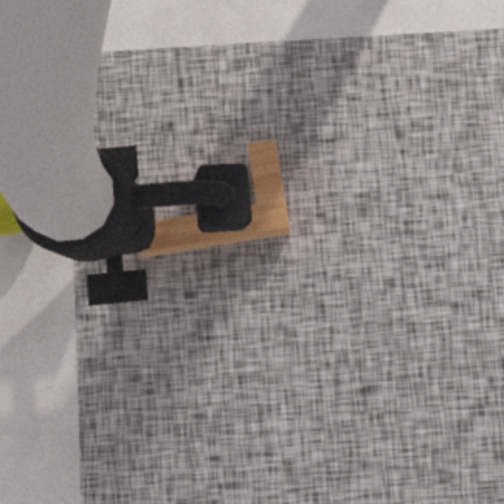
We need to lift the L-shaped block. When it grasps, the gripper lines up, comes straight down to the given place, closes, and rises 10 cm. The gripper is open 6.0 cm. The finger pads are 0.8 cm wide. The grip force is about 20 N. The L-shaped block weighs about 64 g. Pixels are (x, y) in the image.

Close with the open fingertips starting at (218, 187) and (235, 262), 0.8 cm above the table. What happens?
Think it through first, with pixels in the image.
Way in: clear.
The fingers overlap it by 2.4 cm from their tips.
Width at the pads: 2.0 cm
Once gripped, the pads press on it head-on.
Weight: about 64 g
Center of mass: (228, 213), 1.0 cm horizontally from the middle of where it's gripped
The pads can hold that.
Answer: It's held firmly, and lifts cleanly.
